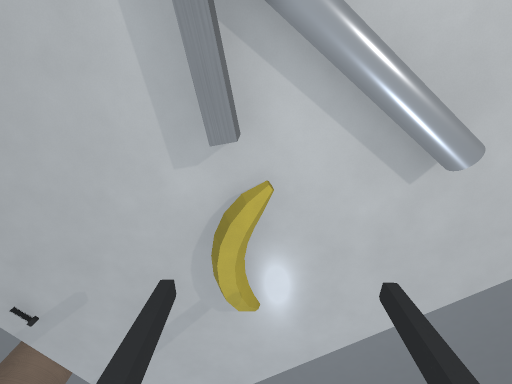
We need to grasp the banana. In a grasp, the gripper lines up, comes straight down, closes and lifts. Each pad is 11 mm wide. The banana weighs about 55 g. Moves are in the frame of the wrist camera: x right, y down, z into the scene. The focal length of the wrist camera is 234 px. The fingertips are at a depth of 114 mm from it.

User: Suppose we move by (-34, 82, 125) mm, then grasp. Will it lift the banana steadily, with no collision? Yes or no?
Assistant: No

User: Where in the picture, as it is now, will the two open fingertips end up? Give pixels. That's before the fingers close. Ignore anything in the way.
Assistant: (184, 317) and (282, 318)

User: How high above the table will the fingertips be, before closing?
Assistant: 6 mm

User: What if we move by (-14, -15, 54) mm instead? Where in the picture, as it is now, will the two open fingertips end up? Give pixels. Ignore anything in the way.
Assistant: (181, 234) and (320, 236)

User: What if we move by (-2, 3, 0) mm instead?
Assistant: (171, 293) and (376, 296)

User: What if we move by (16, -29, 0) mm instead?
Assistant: (207, 227) and (413, 229)

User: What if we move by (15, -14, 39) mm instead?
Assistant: (218, 241) and (372, 243)
